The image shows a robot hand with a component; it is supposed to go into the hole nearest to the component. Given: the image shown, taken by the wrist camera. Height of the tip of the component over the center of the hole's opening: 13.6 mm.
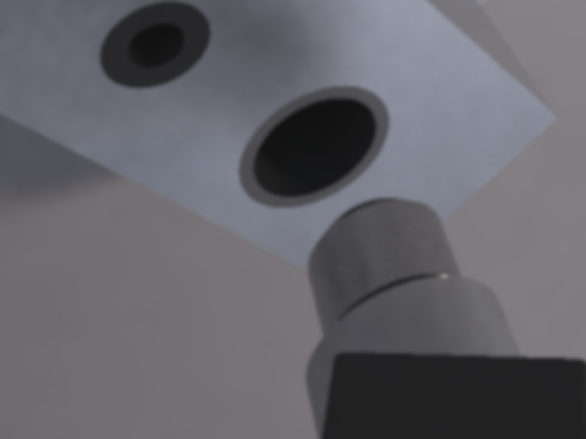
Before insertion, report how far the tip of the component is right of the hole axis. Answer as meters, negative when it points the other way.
0.0018

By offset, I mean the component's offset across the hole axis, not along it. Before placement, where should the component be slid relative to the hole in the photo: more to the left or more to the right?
It should be slid more to the left.

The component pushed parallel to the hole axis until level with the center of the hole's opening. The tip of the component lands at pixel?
(330, 142)

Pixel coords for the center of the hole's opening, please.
(316, 147)

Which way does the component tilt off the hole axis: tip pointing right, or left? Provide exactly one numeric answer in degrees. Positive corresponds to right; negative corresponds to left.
6

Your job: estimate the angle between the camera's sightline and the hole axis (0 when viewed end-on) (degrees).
52°

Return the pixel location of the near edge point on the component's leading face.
(358, 204)
